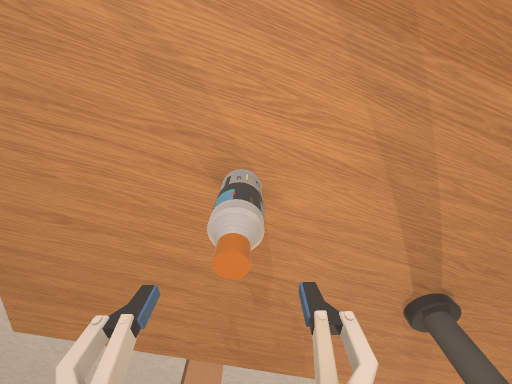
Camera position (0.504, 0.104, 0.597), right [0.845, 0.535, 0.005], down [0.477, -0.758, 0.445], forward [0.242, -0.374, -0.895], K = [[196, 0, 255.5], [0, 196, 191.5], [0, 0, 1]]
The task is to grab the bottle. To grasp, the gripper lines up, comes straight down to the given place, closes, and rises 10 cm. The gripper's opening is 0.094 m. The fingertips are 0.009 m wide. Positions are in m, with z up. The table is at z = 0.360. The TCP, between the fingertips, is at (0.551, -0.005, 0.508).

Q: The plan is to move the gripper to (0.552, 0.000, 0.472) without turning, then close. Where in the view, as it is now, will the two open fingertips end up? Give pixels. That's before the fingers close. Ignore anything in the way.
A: (180, 248) and (294, 246)

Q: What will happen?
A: It's held firmly, and lifts cleanly.
